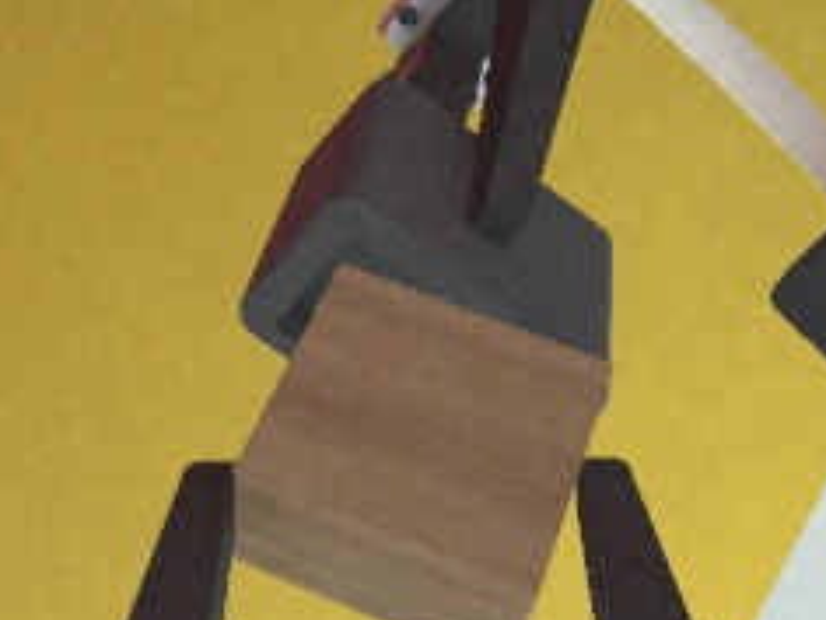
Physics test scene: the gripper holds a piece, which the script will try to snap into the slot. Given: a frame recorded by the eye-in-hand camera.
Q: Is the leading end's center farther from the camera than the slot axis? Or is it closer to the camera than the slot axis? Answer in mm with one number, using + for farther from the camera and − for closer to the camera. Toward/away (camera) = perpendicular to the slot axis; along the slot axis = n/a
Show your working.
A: Leading end at (466, 353), slot at (414, 355)
Gap along the axis ≈ 17.0 mm
Pushed straight in, it lands at (479, 280)
Its miss has a component of 87.7 px closer to the camera
Scale that way ≈ 6.25 px/mm
Offset = 87.7 / 6.25 = 14.0 mm
So: -14.0

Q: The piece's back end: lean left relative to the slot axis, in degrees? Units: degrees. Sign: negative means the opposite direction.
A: 10

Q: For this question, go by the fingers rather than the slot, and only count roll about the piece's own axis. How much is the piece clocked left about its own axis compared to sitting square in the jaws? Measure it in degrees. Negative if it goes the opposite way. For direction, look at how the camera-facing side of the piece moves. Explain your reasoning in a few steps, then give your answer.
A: Across its leading end, its midline runs from (343, 306) to (594, 401)
Square in the fingers, that would run from (343, 316) to (596, 392)
So it's rolled about 7° right
So: -7

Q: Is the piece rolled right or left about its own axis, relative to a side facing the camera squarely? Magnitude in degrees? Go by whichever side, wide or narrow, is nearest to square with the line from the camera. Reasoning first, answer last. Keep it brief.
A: Across its leading end, its midline runs from (343, 306) to (594, 401)
Square to the camera, that would run from (345, 298) to (591, 409)
So it's rolled about 6° left
So: 6° left

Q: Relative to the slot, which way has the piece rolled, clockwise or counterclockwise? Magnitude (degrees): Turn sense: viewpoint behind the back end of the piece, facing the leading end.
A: 26° counterclockwise

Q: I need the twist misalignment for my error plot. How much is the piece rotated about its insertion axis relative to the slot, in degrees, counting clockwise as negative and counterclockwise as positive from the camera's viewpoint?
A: 26°

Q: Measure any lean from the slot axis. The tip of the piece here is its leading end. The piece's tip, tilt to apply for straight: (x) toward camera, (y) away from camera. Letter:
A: y
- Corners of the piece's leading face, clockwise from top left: (349, 264), (607, 361), (581, 439), (338, 345)
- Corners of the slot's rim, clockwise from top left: (353, 235), (558, 385), (472, 469), (272, 326)
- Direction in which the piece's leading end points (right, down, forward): [0.36, -0.61, 0.70]
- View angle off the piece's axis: 55°
